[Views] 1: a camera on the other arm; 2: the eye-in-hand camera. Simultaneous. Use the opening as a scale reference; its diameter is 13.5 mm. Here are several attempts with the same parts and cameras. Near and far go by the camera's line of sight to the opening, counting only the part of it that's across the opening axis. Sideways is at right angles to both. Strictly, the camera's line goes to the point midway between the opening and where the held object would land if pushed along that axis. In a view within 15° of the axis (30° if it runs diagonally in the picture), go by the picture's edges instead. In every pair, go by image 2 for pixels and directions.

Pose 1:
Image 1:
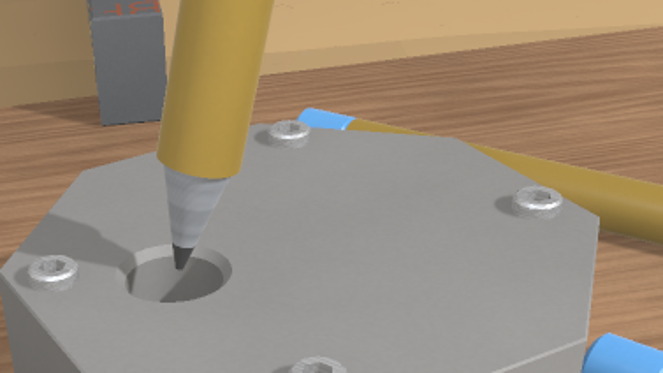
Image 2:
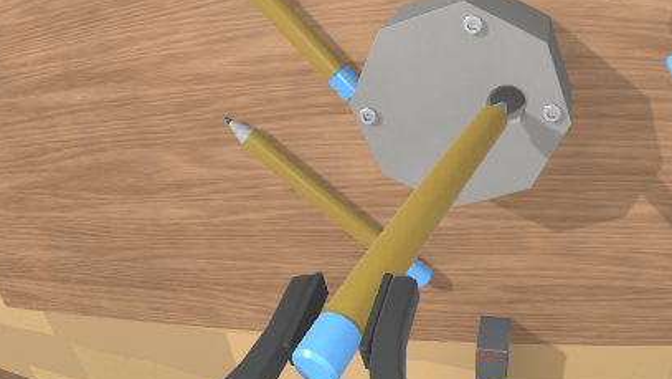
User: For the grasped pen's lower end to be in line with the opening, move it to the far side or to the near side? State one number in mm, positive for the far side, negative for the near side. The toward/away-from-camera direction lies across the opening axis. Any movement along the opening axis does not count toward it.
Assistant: 1.6

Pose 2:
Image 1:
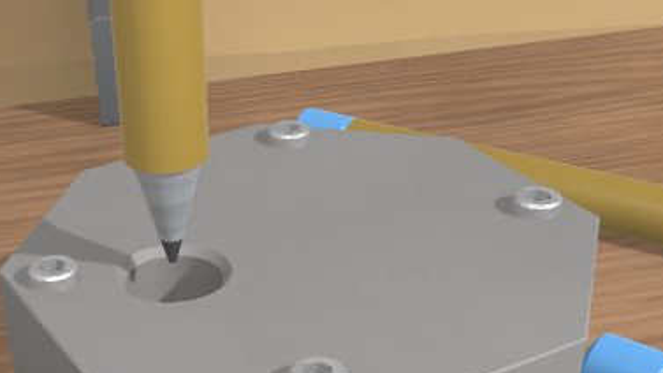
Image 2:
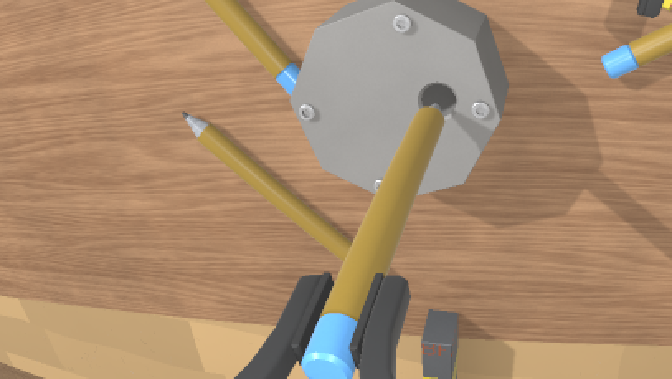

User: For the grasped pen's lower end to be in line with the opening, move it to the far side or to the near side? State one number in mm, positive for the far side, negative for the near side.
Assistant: 0.0
